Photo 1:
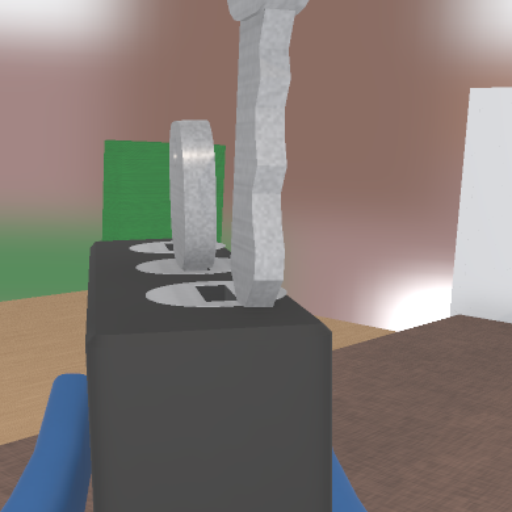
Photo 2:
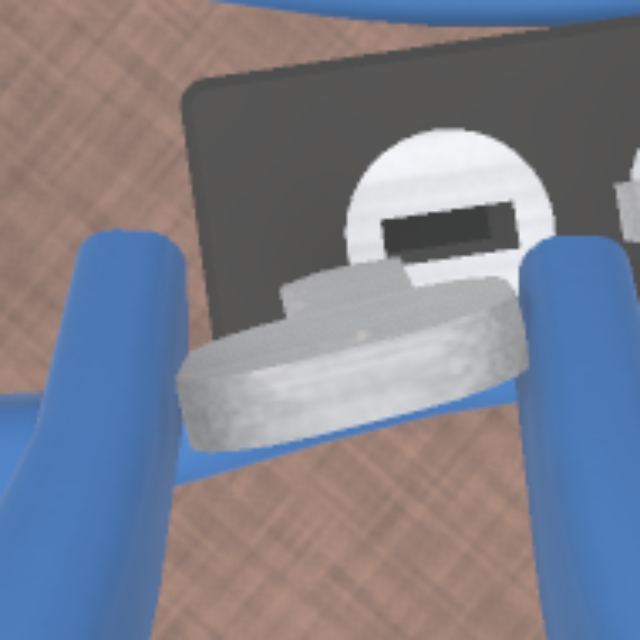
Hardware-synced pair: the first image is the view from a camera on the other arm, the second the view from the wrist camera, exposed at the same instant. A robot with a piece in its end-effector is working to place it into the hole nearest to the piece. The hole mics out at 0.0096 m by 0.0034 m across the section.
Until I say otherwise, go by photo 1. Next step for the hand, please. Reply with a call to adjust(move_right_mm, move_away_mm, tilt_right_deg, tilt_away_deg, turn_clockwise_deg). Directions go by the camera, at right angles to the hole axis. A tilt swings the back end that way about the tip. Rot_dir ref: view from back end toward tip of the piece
adjust(-3.9, 7.7, -3, -1, 5)
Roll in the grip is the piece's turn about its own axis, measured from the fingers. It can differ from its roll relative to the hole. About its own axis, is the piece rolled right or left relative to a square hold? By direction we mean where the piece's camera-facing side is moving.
right
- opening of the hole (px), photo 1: (215, 293)
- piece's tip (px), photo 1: (254, 304)
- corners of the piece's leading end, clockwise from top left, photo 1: (237, 301), (264, 301), (272, 307), (244, 307)
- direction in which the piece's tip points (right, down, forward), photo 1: [-0.03, 0.99, 0.15]
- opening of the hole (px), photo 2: (450, 234)
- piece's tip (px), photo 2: (341, 287)
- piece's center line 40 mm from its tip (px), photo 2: (353, 370)
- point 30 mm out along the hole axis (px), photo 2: (481, 246)
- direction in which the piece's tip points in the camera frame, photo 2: [-0.01, 0.04, 1.00]
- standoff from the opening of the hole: 0.2 mm
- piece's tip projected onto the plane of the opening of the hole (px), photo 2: (341, 286)
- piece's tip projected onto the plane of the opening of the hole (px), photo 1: (254, 306)
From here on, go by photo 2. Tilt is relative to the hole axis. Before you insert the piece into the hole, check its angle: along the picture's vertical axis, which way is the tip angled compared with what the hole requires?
Up
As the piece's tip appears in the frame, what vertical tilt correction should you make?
Tip tilted down
